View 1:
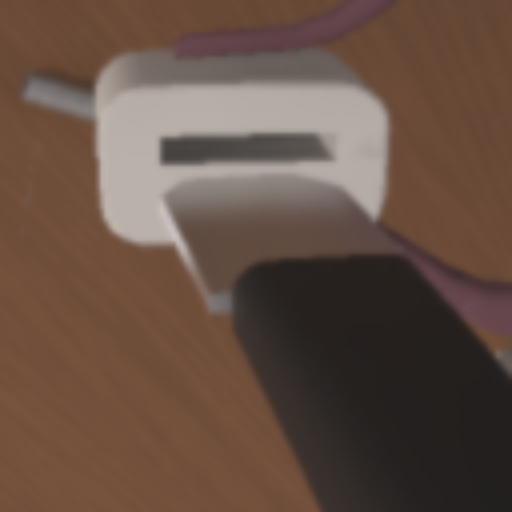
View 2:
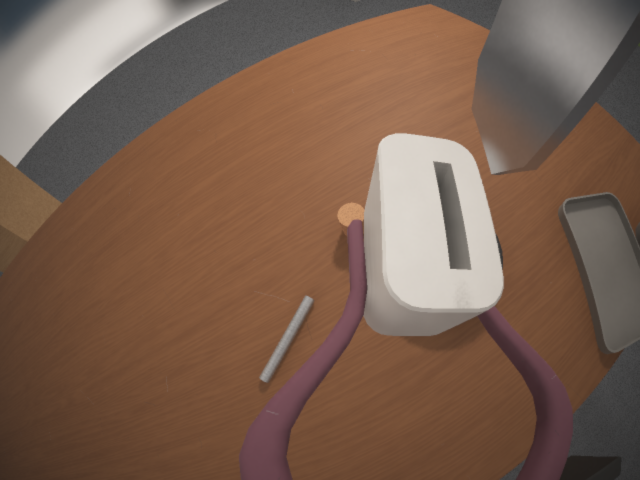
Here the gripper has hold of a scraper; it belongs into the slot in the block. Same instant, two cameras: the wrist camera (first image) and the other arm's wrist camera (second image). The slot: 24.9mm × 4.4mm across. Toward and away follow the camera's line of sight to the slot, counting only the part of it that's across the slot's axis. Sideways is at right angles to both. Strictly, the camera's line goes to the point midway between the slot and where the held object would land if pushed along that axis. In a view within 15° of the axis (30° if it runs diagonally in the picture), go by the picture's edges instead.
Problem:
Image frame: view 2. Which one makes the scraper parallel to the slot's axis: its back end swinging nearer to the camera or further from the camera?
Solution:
further

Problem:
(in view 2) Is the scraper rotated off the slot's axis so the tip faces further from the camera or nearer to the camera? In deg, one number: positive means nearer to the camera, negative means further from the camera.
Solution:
-4

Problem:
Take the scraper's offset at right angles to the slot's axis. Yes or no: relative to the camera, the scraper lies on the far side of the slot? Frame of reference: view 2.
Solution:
Yes

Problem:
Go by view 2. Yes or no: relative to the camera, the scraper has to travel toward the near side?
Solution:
Yes

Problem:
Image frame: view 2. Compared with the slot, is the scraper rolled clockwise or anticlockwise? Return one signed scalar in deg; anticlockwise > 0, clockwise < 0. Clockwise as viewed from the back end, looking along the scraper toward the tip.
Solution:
0

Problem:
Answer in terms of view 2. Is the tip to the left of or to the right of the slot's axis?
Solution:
left

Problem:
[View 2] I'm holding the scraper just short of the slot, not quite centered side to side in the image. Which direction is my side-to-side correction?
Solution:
Rightward.

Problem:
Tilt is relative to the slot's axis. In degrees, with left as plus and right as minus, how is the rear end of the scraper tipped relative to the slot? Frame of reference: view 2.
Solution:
-3°

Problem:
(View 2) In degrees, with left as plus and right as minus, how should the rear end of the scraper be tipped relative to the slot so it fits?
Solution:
+3°
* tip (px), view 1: [238, 179]
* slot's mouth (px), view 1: [249, 148]
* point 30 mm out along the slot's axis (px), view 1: [282, 218]
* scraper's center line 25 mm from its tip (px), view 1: [287, 247]
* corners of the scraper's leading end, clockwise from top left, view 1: [183, 179], [291, 172], [291, 180], [184, 186]
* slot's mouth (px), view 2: [451, 209]
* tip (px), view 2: [483, 139]
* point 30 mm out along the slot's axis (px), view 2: [527, 80]
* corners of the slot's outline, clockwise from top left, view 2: [432, 161], [451, 163], [471, 269], [450, 268]
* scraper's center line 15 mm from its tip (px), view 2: [526, 68]
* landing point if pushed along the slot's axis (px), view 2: [451, 195]
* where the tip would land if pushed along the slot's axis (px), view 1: [224, 145]
